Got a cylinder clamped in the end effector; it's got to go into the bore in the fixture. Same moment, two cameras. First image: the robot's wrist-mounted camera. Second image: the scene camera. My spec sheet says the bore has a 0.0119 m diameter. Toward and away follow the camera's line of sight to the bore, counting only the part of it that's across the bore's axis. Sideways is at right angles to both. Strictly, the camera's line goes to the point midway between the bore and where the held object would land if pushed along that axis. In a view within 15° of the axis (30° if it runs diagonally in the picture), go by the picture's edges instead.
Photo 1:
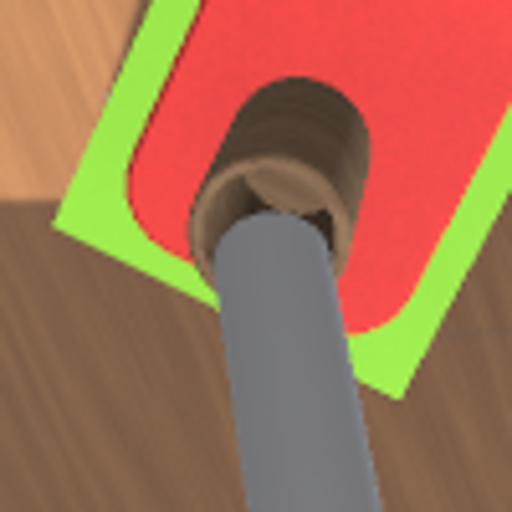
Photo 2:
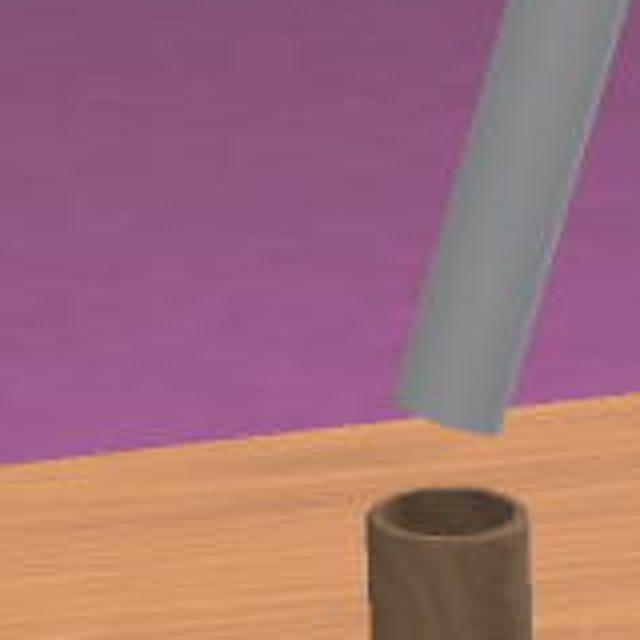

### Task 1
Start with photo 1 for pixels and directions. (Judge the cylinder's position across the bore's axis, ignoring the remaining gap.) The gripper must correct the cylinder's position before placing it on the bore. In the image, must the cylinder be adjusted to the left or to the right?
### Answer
To the left
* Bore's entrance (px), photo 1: (268, 237)
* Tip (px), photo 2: (446, 416)
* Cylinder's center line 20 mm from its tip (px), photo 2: (510, 197)
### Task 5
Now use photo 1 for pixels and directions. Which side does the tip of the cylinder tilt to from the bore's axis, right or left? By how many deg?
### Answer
15° left
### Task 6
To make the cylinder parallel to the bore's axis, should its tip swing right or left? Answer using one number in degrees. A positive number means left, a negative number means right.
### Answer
-15
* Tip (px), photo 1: (272, 263)
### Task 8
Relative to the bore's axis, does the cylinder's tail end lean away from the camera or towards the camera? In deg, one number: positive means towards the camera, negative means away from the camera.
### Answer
-13
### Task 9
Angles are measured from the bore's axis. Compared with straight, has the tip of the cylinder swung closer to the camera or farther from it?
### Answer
closer
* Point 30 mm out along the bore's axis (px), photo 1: (233, 335)
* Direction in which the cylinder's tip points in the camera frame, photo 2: [-0.30, 0.93, 0.23]
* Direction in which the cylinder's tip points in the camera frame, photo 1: [-0.16, -0.68, 0.71]
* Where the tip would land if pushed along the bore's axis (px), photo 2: (448, 508)
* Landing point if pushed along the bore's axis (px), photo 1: (280, 238)
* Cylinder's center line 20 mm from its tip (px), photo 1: (295, 398)
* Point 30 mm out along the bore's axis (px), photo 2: (438, 182)
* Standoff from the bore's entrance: 8.6 mm
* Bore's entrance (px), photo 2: (447, 512)
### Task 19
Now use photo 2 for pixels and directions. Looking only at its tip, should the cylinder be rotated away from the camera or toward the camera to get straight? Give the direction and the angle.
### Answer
Away from the camera, 9°
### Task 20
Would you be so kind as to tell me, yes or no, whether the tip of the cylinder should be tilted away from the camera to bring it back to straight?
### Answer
Yes
